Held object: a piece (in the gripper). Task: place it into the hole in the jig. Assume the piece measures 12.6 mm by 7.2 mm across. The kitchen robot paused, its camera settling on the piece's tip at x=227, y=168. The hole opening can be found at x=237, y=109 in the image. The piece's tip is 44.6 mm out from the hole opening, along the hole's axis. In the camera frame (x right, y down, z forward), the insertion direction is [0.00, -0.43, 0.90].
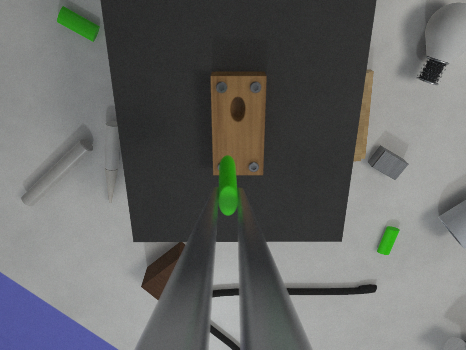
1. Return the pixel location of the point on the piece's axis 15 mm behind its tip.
x=227, y=185
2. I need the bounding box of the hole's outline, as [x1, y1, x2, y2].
[230, 96, 245, 121]
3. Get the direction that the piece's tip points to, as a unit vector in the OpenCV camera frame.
[-0.03, -0.46, 0.89]
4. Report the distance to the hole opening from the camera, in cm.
20.5 cm
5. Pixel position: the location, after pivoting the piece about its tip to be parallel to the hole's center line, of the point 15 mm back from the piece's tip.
x=226, y=184
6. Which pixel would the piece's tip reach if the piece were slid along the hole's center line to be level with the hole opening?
x=228, y=134
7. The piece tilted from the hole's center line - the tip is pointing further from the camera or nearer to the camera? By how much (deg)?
2° nearer
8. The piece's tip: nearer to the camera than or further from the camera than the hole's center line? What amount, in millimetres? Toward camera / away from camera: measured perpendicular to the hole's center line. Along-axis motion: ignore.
13.9 mm further
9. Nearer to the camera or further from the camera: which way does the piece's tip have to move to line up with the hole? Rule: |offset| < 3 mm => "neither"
nearer
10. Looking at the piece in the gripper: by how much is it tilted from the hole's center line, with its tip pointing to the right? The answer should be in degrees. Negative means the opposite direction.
-1
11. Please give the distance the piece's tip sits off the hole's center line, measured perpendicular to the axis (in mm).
14.8
